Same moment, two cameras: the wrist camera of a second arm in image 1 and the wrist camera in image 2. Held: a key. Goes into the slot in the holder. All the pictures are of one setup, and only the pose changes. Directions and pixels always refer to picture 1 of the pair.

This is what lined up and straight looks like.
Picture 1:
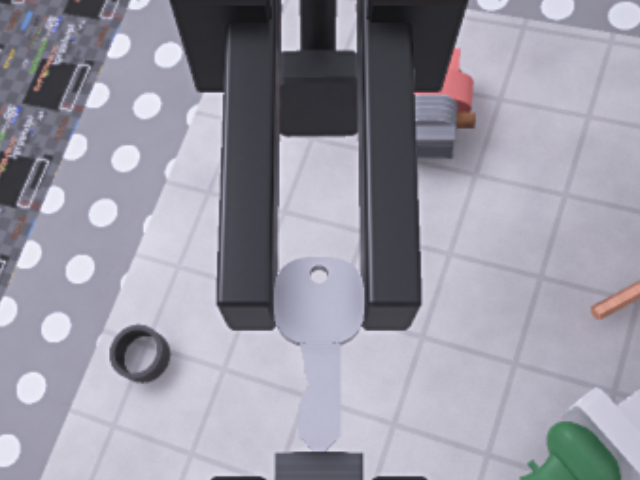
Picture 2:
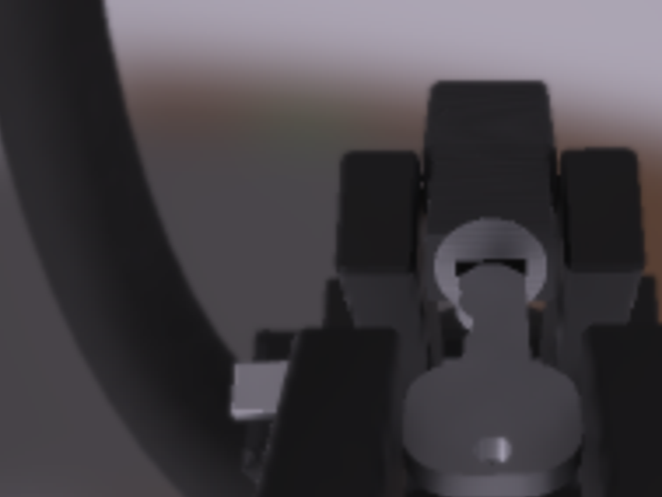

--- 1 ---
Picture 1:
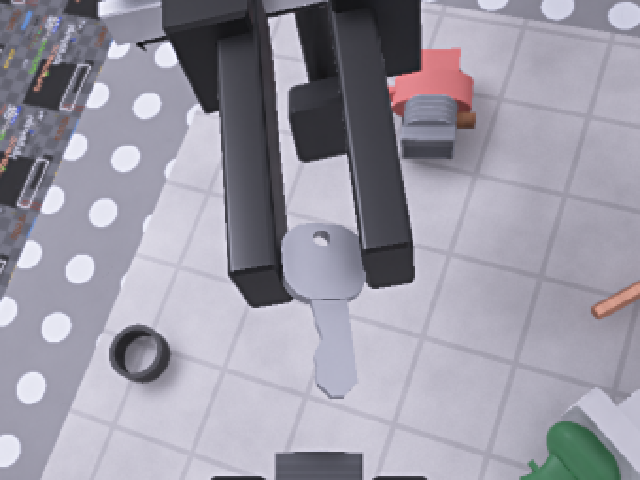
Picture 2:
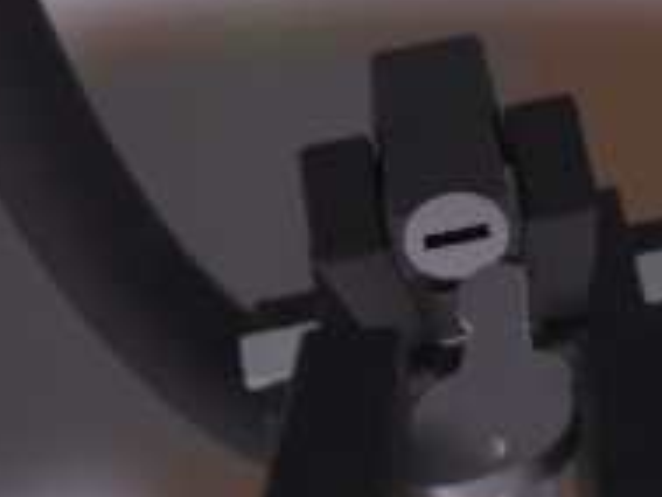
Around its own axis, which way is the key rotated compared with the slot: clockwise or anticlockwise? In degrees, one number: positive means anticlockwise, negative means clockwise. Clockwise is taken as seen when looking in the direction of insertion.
11
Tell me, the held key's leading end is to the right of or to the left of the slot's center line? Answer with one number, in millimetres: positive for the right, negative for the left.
4
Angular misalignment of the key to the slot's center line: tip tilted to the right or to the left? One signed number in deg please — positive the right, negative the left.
6
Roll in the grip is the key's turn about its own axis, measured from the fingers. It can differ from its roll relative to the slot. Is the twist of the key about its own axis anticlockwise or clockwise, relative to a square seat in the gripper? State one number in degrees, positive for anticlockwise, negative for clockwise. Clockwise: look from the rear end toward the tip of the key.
21
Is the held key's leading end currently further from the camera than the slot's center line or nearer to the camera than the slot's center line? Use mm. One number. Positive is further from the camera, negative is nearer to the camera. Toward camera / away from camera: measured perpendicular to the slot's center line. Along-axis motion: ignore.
2
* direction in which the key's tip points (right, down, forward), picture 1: [0.09, 0.94, -0.32]

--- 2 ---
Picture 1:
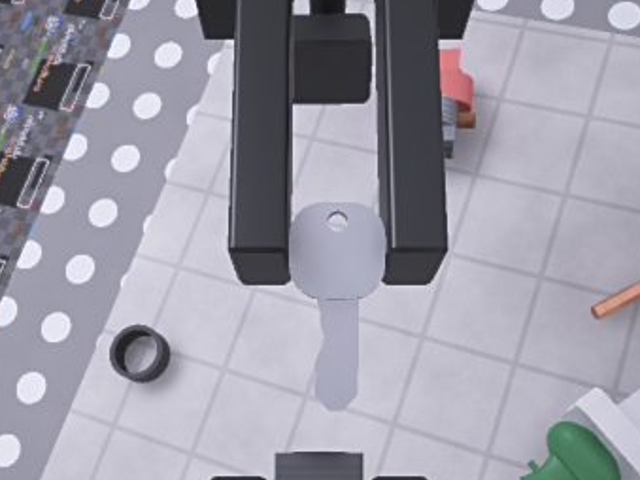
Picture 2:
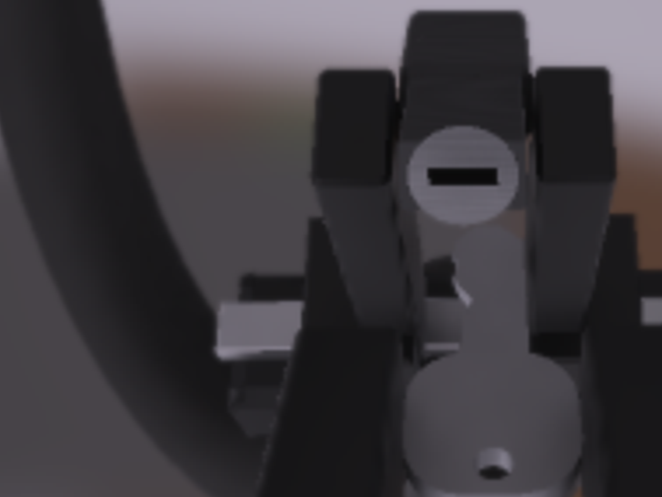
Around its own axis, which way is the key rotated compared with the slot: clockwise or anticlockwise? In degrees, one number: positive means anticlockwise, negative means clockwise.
0
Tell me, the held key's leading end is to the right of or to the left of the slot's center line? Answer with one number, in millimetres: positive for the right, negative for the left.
3
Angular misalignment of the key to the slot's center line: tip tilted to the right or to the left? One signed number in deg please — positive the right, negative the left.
-1
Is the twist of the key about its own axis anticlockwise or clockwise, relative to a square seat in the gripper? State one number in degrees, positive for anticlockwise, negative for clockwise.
0
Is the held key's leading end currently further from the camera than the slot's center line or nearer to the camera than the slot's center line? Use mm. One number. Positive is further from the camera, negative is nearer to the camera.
-4
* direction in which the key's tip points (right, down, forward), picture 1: [-0.01, 1.00, 0.01]
